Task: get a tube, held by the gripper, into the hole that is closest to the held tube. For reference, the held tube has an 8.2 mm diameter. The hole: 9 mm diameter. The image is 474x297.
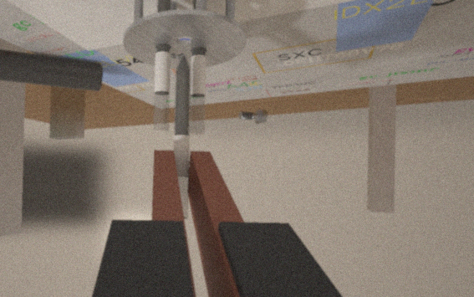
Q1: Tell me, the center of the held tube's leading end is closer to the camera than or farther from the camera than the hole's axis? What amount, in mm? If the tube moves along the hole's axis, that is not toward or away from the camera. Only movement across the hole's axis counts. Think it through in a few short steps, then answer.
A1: Tip at (183, 55), hole at (185, 40)
Gap along the axis ≈ 7.8 mm
Pushed straight in, it lands at (183, 39)
Its miss has a component of 0.7 px closer to the camera
Scale that way ≈ 0.89 px/mm
Offset = 0.7 / 0.89 = 0.8 mm
Final answer: Closer, 0.8 mm

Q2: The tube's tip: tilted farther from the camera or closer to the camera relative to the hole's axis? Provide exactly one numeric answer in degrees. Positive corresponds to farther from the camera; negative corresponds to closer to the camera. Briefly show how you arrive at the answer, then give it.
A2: If it were straight, the tube would be seen about 68° from end-on
It's seen about 68° from end-on
Its tail end leans 68 - 68 = 0°
Final answer: 0
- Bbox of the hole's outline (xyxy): [176, 36, 194, 44]
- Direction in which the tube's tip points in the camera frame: [0.02, -1.00, 0.01]
